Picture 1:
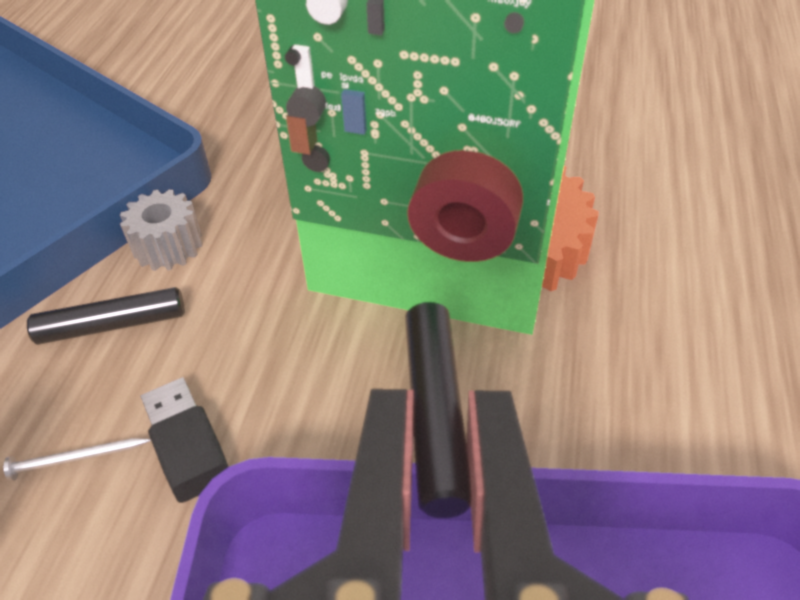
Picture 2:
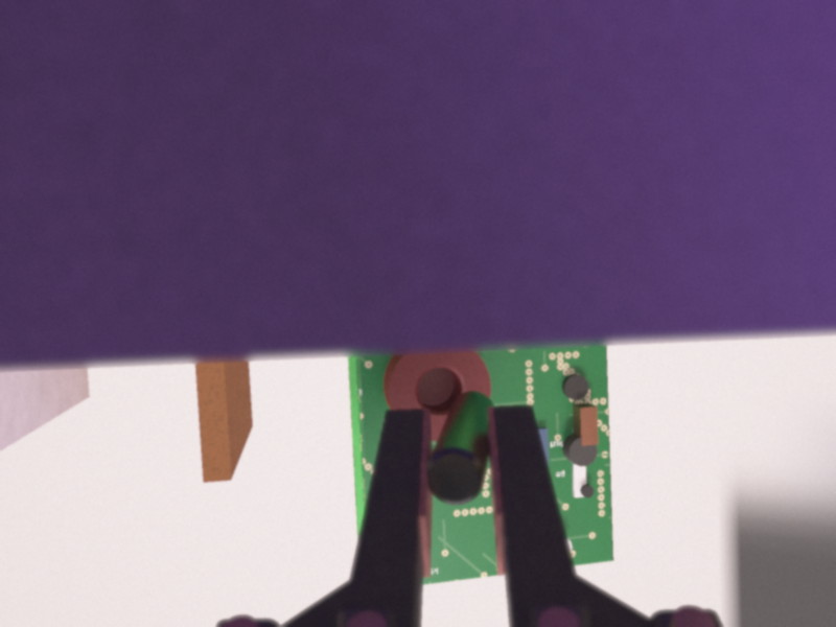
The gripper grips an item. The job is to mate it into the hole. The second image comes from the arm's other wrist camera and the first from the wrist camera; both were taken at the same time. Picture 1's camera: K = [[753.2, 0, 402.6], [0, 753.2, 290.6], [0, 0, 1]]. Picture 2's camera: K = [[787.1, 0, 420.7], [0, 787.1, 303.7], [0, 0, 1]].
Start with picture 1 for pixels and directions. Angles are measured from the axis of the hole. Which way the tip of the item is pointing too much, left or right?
It points too much to the left.
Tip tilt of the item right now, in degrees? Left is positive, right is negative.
+17.7°
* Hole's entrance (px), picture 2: [440, 390]
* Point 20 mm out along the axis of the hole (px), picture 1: [440, 286]
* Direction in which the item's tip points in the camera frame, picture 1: [-0.05, -0.73, 0.68]
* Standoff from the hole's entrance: 27.8 mm
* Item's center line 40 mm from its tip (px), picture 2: [455, 472]
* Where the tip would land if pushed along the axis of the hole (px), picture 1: [456, 222]
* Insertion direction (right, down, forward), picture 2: [-0.18, -0.06, 0.98]
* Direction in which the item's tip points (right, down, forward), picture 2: [0.13, -0.10, 0.99]
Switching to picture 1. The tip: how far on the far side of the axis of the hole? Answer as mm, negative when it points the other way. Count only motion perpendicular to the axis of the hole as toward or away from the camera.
0.2
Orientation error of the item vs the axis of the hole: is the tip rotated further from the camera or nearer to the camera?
Further
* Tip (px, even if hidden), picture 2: [473, 411]
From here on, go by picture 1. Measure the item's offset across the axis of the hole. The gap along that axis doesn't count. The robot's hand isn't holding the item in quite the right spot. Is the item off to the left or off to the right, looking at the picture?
It's off to the left.
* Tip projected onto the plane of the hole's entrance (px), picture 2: [444, 389]
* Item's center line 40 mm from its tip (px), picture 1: [444, 493]
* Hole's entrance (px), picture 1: [460, 222]
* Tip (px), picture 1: [427, 313]
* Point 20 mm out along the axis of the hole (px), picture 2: [460, 405]
